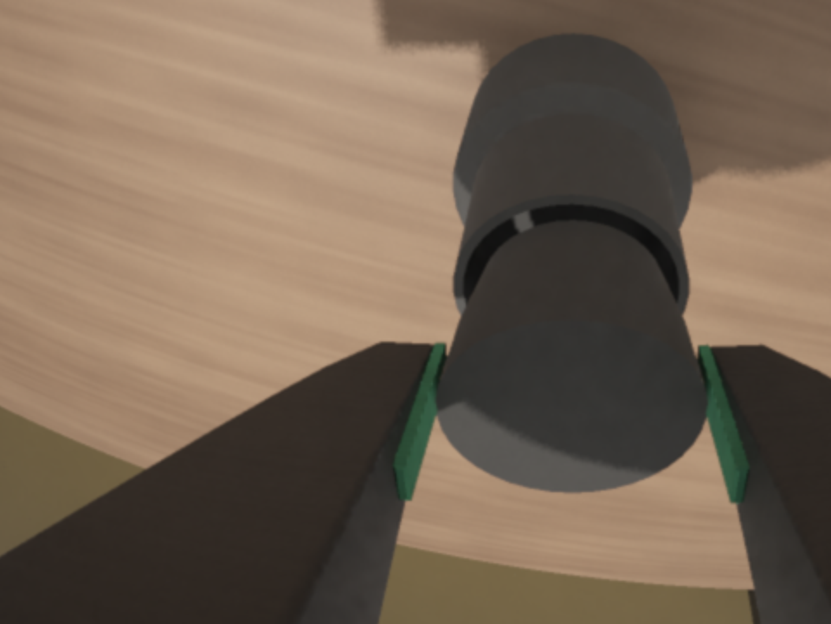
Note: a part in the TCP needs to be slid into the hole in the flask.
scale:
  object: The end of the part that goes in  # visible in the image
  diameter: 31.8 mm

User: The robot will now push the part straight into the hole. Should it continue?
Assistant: Yes. It's lined up and straight, so push it straight in.
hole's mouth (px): [571, 294]
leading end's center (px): [572, 295]
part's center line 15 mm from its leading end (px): [571, 368]
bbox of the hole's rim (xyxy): [463, 204, 678, 369]
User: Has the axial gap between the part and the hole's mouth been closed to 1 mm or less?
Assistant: yes
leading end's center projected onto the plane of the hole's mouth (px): [572, 294]
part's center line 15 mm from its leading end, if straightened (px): [572, 368]
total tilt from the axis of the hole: 0.0 deg
